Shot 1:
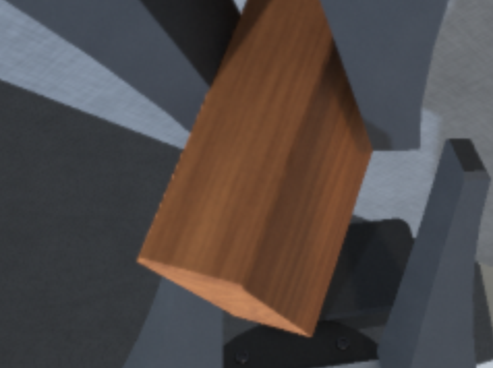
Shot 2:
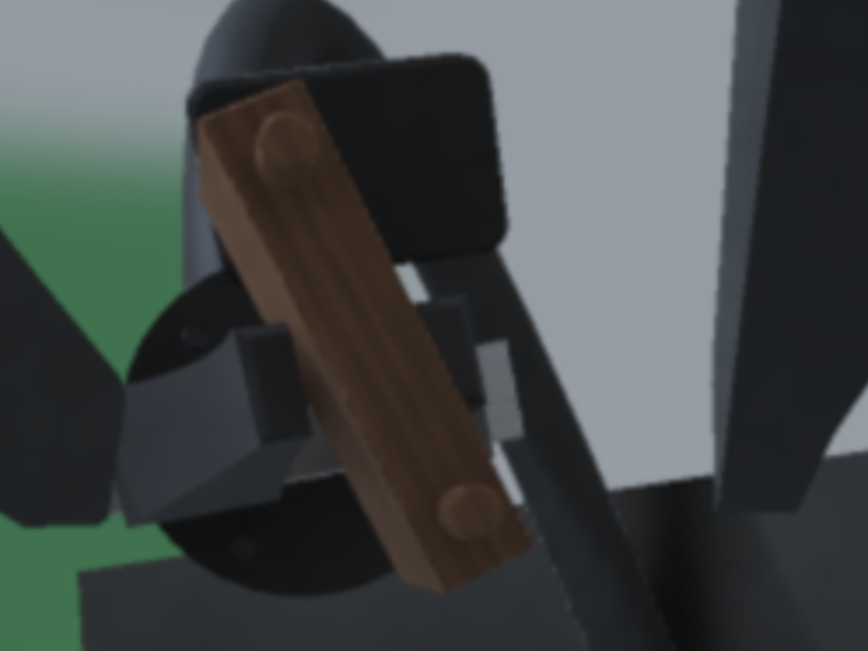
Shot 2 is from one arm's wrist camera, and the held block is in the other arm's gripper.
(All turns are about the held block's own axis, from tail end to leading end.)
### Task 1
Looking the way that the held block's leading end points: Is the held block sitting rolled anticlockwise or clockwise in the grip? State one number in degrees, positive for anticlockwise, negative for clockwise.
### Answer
-16
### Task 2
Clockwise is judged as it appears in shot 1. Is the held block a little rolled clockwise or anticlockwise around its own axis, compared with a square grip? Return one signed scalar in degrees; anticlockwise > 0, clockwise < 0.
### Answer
-16
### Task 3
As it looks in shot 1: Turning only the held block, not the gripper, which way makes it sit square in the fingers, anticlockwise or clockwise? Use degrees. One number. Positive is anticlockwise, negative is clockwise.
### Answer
+16
